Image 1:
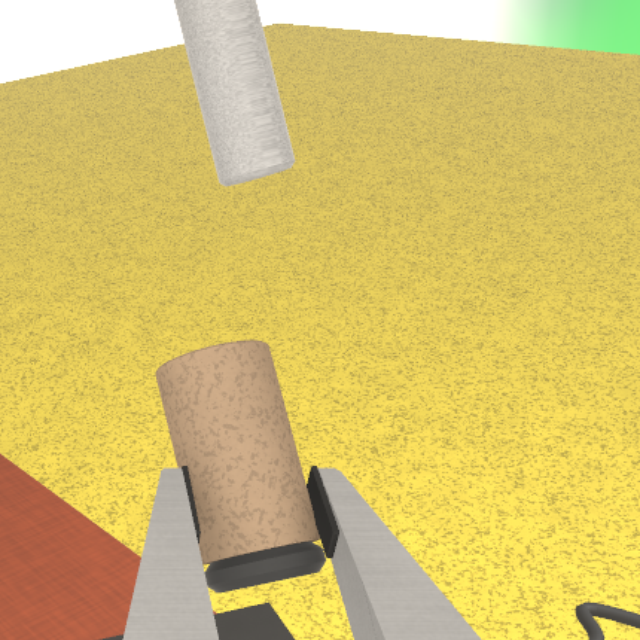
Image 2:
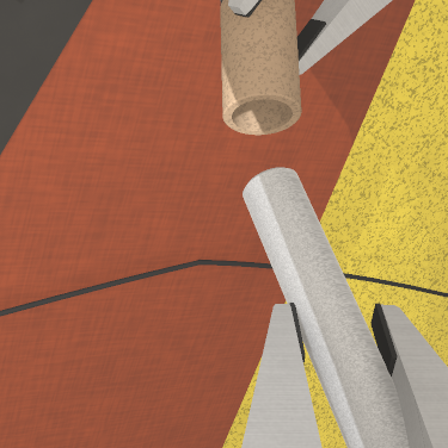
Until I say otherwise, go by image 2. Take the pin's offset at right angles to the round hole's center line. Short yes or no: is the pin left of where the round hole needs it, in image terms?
No
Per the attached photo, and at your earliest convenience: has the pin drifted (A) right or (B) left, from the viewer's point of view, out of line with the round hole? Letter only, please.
A
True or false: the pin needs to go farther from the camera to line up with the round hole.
True
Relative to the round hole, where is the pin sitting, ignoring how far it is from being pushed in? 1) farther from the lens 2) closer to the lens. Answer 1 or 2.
2
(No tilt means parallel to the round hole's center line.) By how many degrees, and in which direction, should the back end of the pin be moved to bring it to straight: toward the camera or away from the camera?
5°, away from the camera
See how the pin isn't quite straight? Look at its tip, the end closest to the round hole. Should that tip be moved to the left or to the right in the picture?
Right
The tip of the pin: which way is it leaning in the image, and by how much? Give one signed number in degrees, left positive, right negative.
18°
